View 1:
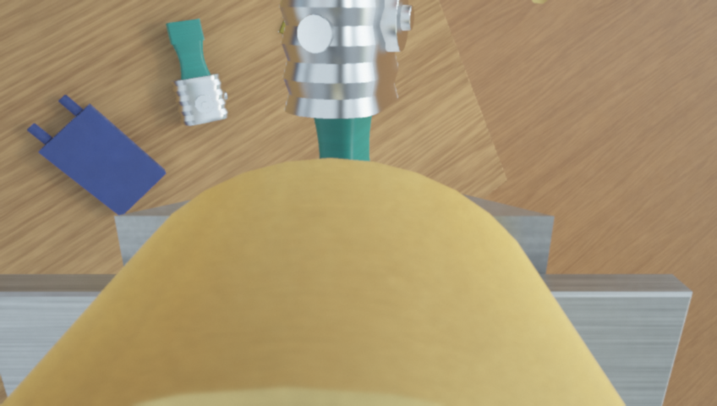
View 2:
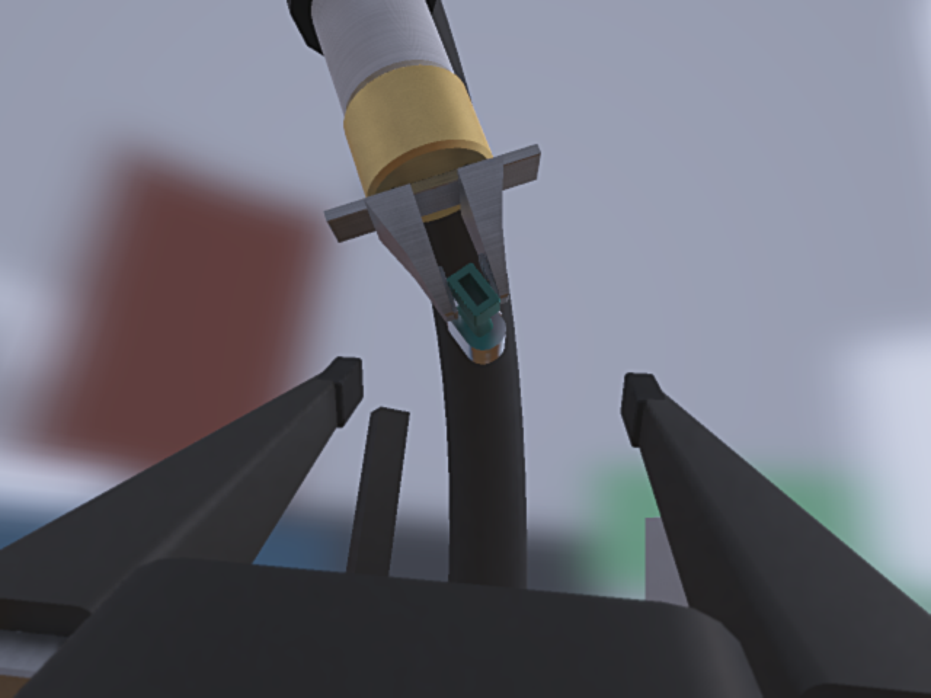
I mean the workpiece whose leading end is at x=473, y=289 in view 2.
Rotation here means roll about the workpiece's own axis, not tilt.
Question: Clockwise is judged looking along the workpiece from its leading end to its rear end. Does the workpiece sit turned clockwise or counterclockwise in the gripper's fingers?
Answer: Counterclockwise
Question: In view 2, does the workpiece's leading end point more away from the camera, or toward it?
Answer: Toward
